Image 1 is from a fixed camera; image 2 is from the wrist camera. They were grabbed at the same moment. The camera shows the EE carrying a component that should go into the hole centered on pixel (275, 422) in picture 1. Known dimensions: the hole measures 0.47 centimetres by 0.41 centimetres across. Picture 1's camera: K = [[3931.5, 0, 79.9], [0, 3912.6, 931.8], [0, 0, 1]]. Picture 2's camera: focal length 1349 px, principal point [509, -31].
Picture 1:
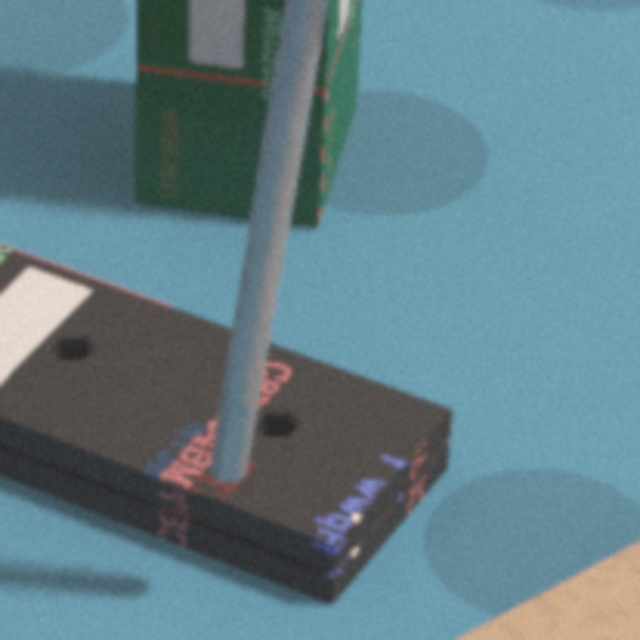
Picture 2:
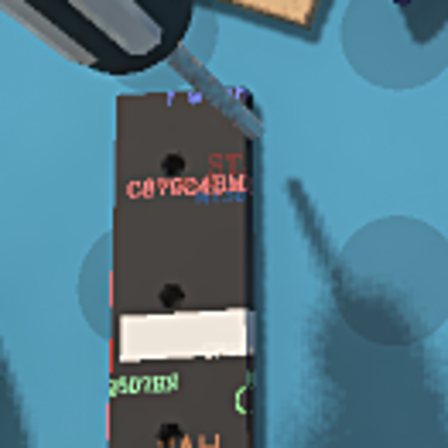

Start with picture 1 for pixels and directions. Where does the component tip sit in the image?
[227, 472]
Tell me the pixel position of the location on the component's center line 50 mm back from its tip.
[298, 52]
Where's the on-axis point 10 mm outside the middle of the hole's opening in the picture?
[279, 347]
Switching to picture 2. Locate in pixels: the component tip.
[256, 131]
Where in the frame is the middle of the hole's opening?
[173, 165]
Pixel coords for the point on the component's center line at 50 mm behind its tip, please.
[170, 50]
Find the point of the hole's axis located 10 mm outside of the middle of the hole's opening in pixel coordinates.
[159, 157]
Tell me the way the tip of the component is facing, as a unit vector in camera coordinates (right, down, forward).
[0.10, 0.37, 0.92]
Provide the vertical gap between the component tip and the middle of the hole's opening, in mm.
7.9 mm
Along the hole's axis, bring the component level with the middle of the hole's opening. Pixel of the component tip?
[264, 138]
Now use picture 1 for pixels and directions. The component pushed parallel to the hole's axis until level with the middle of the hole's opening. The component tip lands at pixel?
[225, 531]
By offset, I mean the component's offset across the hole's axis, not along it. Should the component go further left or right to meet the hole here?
right
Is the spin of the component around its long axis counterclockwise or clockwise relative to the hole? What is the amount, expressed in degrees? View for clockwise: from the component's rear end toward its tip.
Hard to tell from this view: somewhere between 18 degrees clockwise and 14 degrees counterclockwise. I'd look again from closer, or from another side.
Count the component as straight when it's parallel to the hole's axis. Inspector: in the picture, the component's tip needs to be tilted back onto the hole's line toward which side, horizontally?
Right
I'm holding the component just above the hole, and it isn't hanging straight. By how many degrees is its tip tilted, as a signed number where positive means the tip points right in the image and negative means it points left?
-6°
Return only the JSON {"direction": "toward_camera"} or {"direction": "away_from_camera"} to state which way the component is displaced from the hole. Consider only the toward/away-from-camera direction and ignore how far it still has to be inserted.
{"direction": "toward_camera"}
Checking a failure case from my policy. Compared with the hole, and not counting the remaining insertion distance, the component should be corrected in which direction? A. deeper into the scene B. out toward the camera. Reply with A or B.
A
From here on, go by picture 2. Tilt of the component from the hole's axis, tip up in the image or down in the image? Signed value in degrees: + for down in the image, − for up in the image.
5
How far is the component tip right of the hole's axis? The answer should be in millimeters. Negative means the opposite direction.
17.8
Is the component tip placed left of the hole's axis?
no
